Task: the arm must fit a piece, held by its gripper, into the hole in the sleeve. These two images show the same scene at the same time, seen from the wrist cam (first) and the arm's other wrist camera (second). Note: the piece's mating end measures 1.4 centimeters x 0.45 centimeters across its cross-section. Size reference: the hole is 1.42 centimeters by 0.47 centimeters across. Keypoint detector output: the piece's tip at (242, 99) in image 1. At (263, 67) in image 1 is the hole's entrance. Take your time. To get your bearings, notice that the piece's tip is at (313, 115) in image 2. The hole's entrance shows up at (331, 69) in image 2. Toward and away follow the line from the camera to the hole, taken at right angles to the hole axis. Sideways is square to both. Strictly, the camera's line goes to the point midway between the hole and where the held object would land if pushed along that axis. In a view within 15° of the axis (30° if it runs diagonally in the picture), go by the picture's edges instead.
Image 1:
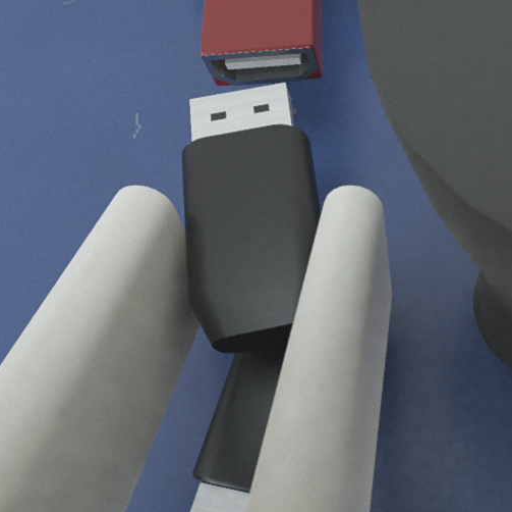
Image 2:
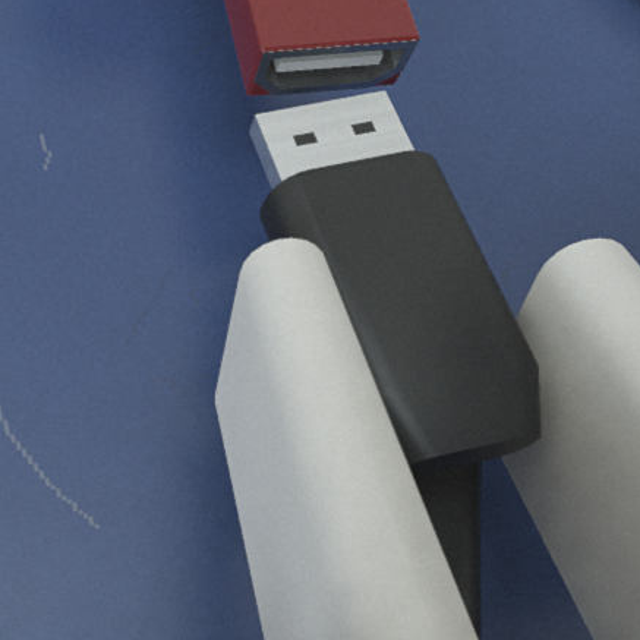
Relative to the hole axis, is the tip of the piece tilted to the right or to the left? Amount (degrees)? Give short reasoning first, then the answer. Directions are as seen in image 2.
Tip at (313, 115)
30 mm back along its center line: (426, 371)
If it were straight, that would be at (385, 379)
The difference has a component of 42.3 px to the right
At about 11.86 px/mm, that's 42.3 / 11.86 = 3.6 mm
Its tail end leans asin(3.6 / 30) = 7° that way, so its tip points to the left
=> 7° left
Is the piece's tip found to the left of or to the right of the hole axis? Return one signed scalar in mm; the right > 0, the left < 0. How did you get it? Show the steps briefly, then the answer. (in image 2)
Tip at (313, 115), hole at (331, 69)
Gap along the axis ≈ 5.4 mm
Pushed straight in, it lands at (302, 74)
Its miss has a component of 29.5 px to the left
Scale that way ≈ 10.12 px/mm
Offset = 29.5 / 10.12 = 2.9 mm
=> -2.9
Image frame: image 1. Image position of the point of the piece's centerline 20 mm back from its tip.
(254, 213)
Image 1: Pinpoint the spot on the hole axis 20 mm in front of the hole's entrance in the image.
(258, 179)
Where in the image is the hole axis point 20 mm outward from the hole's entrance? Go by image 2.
(377, 229)
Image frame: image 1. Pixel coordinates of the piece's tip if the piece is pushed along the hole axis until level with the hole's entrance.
(244, 71)
